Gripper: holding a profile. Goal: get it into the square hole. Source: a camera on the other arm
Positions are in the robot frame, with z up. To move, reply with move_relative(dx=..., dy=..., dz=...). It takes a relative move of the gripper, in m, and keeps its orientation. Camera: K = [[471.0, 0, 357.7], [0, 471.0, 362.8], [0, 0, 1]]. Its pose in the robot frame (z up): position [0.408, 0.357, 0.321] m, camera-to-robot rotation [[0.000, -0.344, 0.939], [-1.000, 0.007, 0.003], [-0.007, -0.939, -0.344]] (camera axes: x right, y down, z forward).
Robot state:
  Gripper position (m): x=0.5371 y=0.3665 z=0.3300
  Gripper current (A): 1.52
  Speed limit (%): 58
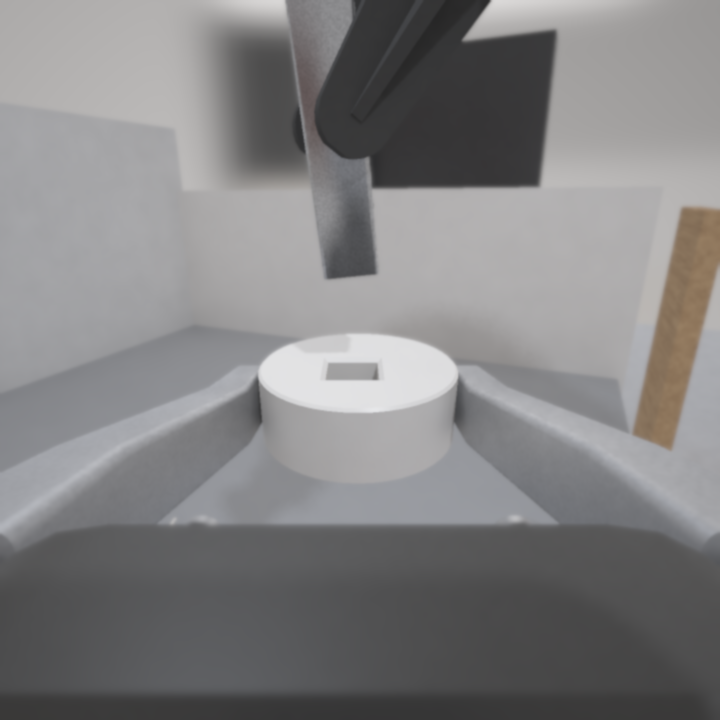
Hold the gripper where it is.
move_relative(dx=0.0000, dy=0.0000, dz=0.0000)
